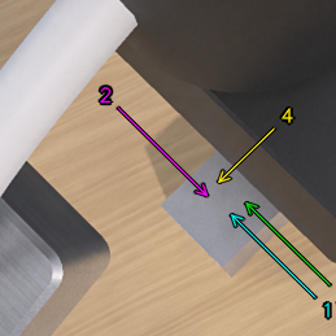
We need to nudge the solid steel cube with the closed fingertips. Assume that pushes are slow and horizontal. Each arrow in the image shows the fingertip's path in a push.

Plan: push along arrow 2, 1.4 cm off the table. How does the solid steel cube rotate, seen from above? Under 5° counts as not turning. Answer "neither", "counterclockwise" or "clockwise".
neither
